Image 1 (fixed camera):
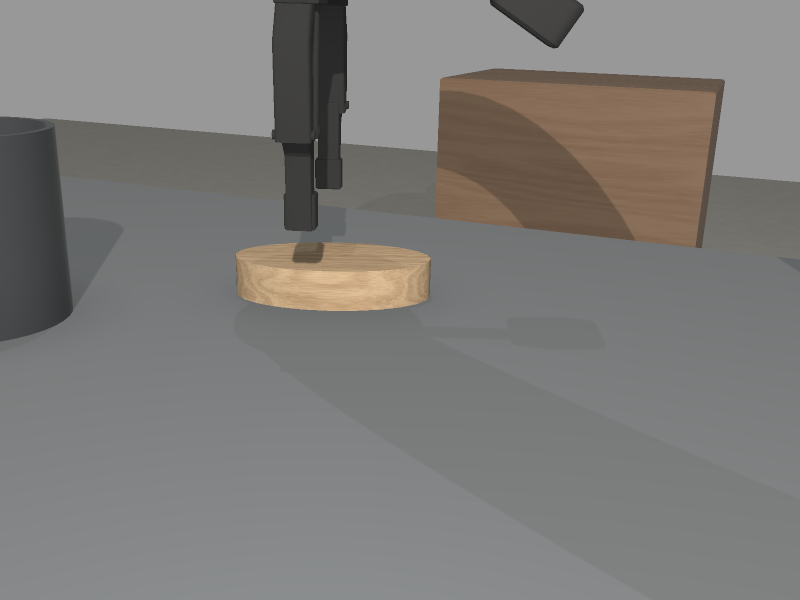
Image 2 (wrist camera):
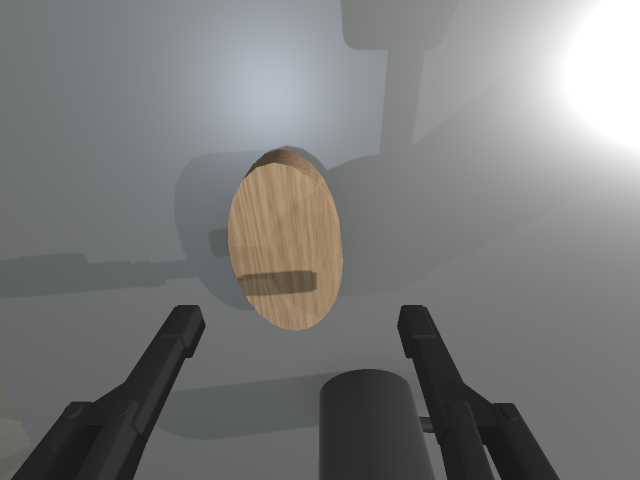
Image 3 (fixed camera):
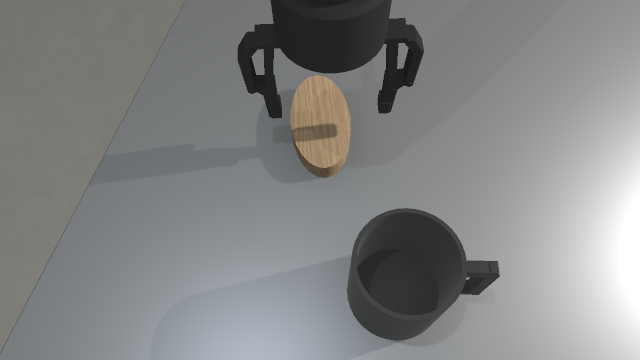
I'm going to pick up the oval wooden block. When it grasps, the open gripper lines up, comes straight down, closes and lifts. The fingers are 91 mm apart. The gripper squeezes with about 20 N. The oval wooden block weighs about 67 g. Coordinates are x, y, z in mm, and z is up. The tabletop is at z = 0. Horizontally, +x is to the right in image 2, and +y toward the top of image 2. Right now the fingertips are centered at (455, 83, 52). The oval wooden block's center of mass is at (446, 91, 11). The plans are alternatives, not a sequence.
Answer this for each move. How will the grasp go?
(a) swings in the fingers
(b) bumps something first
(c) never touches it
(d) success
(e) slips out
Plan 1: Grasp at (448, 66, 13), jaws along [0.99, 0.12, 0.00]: d
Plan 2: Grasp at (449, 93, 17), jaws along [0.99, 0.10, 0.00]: d
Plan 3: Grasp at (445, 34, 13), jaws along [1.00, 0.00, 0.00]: e
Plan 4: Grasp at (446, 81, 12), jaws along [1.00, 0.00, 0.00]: d
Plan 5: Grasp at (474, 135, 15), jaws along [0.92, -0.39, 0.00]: e
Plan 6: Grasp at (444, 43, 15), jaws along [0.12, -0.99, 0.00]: b
